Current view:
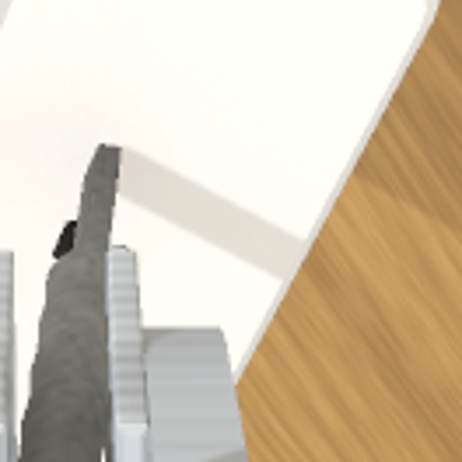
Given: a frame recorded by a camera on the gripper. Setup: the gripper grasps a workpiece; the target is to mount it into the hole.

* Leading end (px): (101, 164)
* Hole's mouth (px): (71, 241)
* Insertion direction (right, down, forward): [0.01, -0.49, 0.87]
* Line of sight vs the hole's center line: 39°
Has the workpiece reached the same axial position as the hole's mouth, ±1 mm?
Yes
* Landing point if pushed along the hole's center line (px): (101, 161)
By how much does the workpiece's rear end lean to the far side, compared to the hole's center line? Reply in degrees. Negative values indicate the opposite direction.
-2
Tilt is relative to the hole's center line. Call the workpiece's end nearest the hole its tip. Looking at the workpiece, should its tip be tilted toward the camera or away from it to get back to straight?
toward
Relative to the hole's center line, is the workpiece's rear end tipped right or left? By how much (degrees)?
6° left
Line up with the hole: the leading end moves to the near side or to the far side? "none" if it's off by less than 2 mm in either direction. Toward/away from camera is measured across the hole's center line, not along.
Far side
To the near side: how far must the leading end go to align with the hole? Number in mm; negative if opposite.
-7.5
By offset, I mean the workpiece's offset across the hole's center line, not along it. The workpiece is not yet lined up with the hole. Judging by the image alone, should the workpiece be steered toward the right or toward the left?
Toward the left
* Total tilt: 6°
